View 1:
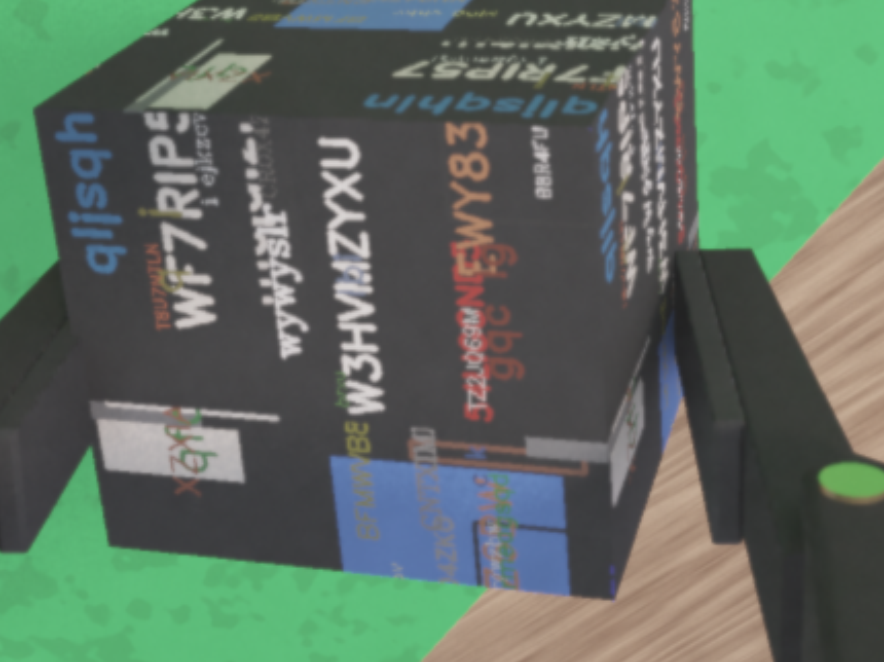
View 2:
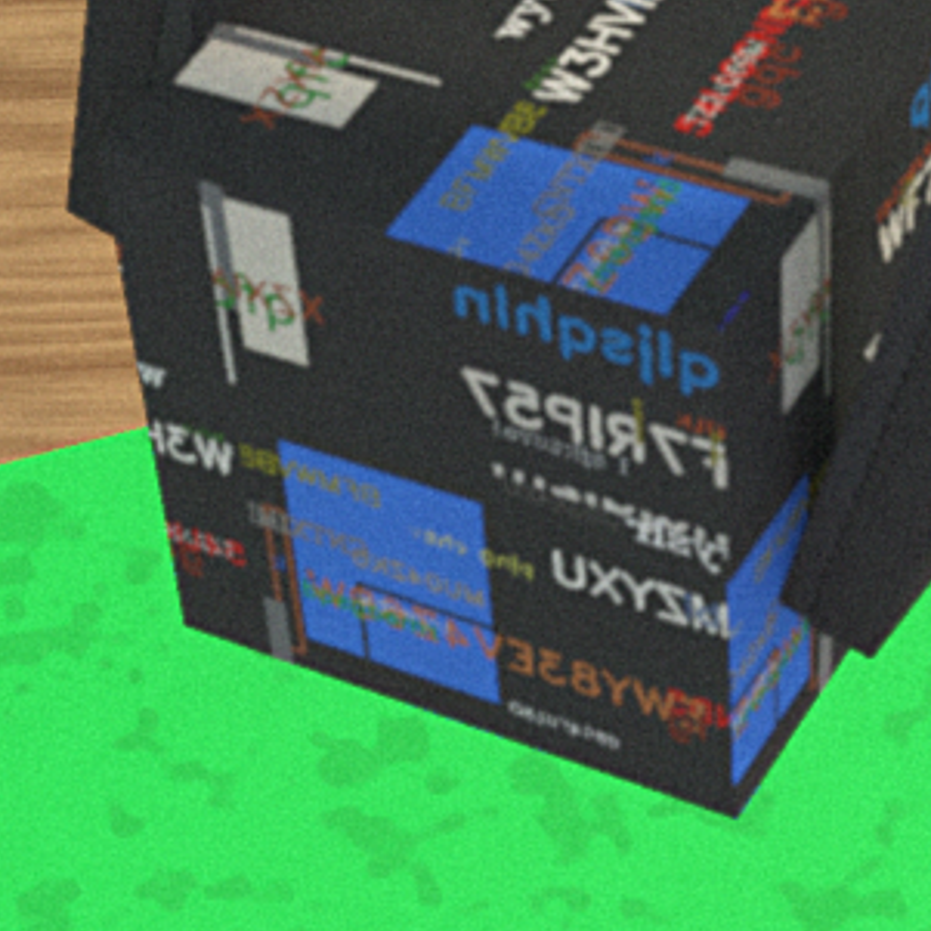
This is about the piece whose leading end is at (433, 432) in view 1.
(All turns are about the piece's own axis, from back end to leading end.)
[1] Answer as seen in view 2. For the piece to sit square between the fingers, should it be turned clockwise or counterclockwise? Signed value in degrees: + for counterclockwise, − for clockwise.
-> -14.2
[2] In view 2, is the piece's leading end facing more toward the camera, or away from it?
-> Toward
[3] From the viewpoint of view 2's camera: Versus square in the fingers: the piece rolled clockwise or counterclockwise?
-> Counterclockwise
